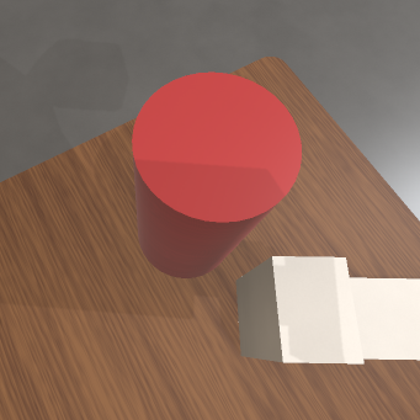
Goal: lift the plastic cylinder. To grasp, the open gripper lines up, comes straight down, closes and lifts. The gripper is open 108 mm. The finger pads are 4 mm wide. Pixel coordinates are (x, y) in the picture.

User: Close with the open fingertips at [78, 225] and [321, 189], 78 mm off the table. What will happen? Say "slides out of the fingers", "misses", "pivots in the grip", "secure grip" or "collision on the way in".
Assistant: secure grip
